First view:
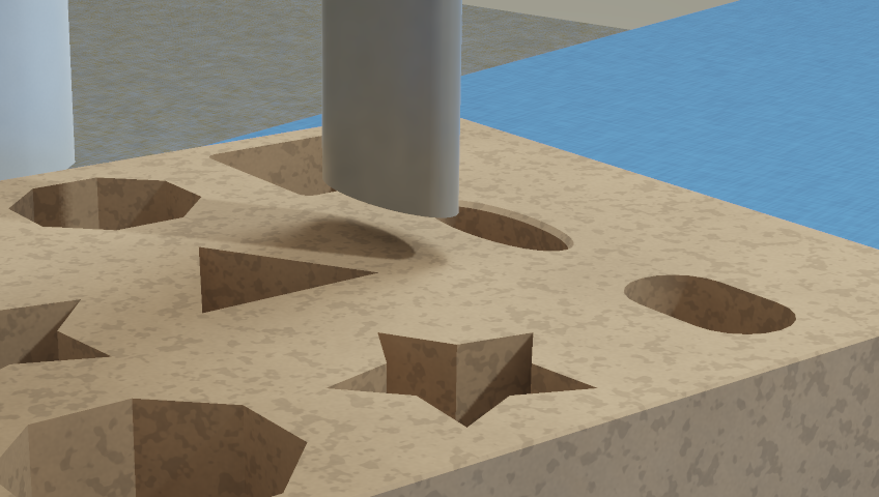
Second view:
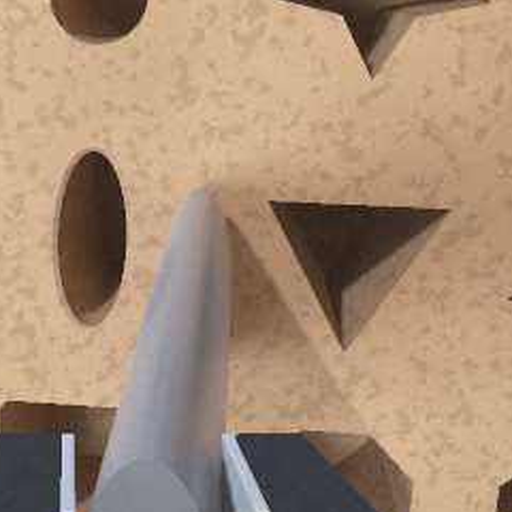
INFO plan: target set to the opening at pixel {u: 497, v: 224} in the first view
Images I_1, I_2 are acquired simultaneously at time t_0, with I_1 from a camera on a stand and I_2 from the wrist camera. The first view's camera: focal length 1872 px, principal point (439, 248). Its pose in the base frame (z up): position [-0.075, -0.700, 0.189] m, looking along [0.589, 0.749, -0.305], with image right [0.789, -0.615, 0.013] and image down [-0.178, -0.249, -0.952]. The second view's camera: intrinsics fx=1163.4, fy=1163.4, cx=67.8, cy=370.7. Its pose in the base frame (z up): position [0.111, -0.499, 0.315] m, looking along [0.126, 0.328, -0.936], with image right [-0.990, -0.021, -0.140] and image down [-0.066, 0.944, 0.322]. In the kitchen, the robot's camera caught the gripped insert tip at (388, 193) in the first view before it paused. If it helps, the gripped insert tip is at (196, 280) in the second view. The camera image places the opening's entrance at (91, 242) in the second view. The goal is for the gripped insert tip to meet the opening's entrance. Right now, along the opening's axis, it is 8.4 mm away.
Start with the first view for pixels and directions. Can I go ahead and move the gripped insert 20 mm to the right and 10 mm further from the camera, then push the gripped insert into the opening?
Yes. It's already straight, so go ahead.
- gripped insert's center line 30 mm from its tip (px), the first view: (389, 27)
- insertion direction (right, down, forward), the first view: [-0.01, 0.95, 0.31]
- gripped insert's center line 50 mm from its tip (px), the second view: (184, 362)
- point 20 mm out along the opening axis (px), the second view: (78, 265)
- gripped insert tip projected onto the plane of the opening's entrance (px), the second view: (198, 270)
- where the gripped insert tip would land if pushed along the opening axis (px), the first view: (388, 238)

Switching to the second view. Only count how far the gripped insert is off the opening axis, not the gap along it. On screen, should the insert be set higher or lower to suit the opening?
higher

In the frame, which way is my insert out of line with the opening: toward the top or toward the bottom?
bottom
